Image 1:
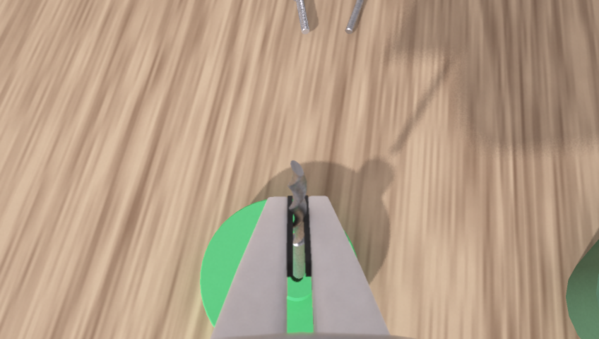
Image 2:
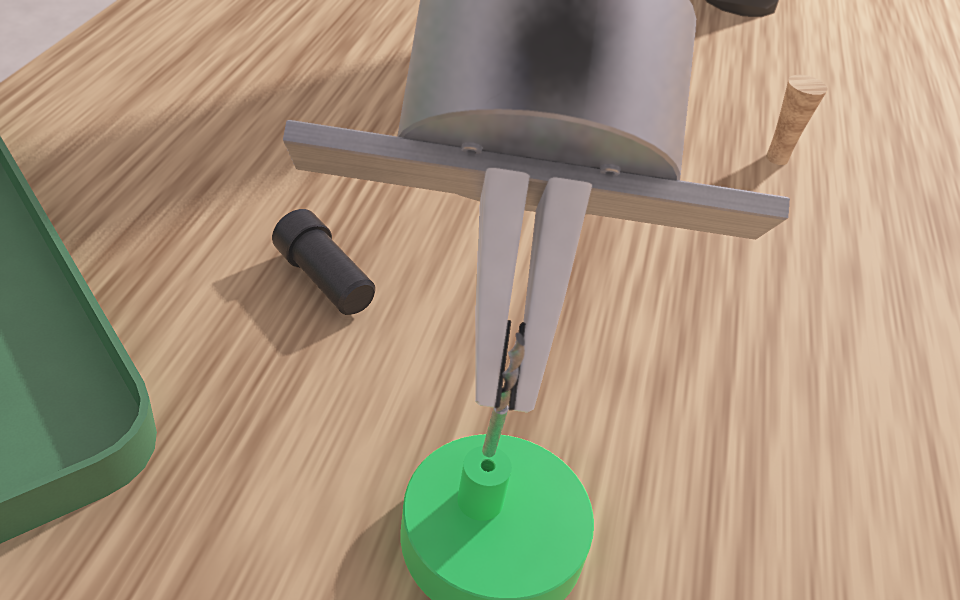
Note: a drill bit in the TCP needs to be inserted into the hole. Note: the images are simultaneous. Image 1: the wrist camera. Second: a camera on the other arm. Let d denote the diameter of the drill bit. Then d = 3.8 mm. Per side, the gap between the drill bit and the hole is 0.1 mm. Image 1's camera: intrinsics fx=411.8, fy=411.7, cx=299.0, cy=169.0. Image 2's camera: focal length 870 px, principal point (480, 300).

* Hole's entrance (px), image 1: (297, 275)
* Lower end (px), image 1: (298, 272)
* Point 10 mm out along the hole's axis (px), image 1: (297, 271)
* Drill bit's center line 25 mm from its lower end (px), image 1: (298, 240)
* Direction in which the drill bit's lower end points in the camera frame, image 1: [0.01, 0.53, 0.85]
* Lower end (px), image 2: (488, 451)
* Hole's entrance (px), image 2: (487, 465)
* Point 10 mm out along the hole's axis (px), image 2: (492, 443)
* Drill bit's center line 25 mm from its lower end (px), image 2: (500, 409)
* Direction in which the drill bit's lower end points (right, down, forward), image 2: [-0.11, 0.57, 0.81]
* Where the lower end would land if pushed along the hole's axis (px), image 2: (485, 465)
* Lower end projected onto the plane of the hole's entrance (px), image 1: (298, 275)
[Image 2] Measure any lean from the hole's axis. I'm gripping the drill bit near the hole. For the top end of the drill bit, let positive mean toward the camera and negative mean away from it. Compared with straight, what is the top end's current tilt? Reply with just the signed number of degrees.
11
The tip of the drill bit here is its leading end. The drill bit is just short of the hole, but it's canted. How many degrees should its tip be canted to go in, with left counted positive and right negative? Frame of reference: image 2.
-2°
